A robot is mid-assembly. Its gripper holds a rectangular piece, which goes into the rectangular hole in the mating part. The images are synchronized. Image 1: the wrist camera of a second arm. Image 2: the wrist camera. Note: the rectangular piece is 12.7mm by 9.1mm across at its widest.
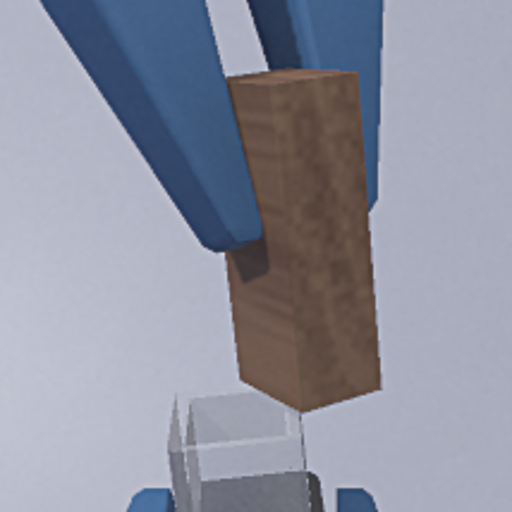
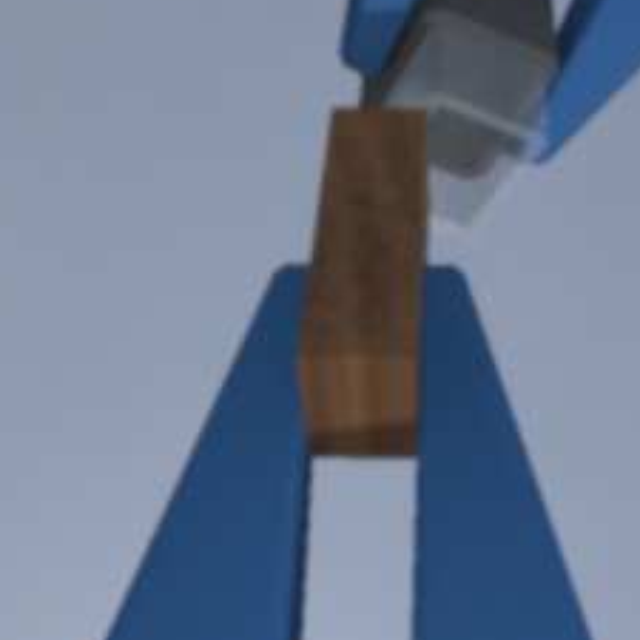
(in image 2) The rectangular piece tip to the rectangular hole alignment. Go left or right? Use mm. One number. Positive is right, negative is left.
7.0

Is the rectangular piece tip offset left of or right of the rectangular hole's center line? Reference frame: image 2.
Left

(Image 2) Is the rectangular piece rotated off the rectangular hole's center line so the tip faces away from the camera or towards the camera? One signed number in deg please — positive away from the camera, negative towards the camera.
0.0

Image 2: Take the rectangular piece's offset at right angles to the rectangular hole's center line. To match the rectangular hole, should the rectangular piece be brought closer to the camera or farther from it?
Farther

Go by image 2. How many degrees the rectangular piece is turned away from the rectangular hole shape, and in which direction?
27.6° counterclockwise

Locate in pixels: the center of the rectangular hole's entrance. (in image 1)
(235, 413)

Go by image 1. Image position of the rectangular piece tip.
(308, 384)

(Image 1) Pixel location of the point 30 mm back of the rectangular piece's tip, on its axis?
(279, 81)

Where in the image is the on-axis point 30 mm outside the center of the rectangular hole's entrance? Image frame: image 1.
(199, 114)

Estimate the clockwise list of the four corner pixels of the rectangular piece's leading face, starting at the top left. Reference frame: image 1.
(239, 380), (314, 359), (382, 389), (302, 414)

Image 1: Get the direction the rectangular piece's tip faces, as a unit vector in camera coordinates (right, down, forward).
[0.09, 0.94, 0.31]

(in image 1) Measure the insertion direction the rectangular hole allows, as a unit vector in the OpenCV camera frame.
[0.09, 0.94, 0.31]

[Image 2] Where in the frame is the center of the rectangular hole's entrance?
(452, 171)

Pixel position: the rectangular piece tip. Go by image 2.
(382, 158)

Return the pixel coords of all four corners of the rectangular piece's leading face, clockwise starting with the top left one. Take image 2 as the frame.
(331, 107), (427, 107), (430, 207), (339, 206)

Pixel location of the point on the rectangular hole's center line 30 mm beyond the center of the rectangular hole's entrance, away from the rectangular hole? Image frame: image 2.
(445, 411)

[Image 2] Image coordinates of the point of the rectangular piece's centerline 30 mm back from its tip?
(360, 404)

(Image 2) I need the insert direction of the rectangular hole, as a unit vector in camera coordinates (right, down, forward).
[0.03, -0.61, 0.79]

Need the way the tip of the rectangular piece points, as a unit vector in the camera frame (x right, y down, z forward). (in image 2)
[0.03, -0.61, 0.79]

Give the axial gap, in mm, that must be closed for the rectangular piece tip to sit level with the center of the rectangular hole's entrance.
2.3 mm

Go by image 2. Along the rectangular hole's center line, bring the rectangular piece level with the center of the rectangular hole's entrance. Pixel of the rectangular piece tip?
(383, 143)

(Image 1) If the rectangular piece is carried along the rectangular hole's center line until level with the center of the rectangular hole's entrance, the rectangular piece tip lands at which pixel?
(310, 405)
